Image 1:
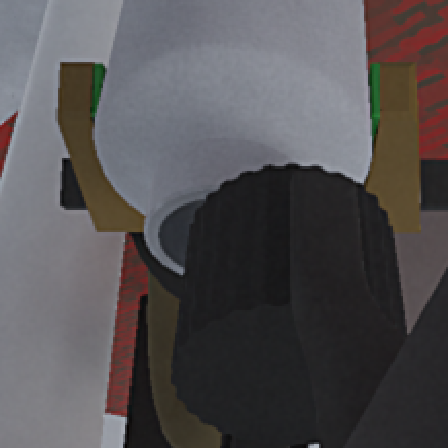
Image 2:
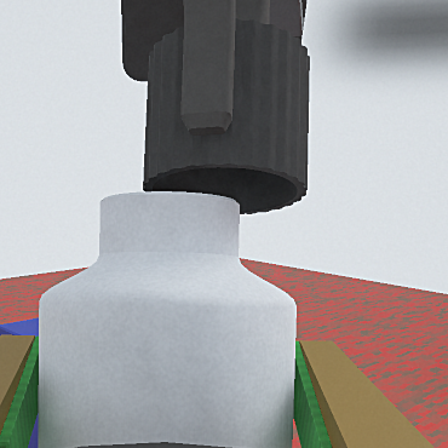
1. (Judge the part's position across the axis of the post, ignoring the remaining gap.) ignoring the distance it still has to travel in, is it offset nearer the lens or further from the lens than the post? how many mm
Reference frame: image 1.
nearer the lens, 4 mm
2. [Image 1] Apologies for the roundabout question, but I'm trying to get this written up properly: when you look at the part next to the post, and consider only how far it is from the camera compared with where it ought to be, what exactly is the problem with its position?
It's too close to the camera
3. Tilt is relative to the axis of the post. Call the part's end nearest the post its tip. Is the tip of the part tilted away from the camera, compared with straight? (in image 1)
Yes
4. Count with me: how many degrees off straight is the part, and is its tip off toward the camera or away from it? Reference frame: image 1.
9 degrees, away from the camera.
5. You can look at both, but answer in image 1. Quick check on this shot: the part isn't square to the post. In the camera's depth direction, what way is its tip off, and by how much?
Away from the camera, 9°
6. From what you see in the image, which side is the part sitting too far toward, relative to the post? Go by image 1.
The right
